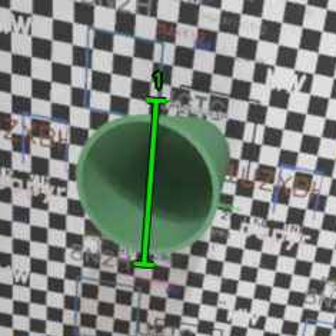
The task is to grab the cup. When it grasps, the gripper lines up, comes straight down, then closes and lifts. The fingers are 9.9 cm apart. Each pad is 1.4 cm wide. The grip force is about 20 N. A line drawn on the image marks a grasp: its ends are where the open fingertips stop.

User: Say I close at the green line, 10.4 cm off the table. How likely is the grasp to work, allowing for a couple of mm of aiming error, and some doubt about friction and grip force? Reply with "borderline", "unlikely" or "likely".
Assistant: likely
